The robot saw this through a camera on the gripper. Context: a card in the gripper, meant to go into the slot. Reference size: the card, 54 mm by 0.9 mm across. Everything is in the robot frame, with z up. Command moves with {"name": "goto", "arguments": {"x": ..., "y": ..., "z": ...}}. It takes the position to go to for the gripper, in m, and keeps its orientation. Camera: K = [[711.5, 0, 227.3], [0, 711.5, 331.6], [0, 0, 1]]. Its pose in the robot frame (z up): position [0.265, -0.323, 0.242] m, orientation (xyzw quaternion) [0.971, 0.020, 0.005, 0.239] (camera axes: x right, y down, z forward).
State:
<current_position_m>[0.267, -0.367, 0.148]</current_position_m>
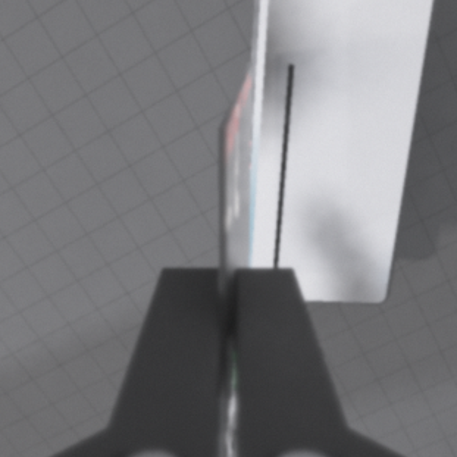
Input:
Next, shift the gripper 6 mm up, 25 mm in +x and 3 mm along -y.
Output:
{"name": "goto", "arguments": {"x": 0.292, "y": -0.370, "z": 0.154}}
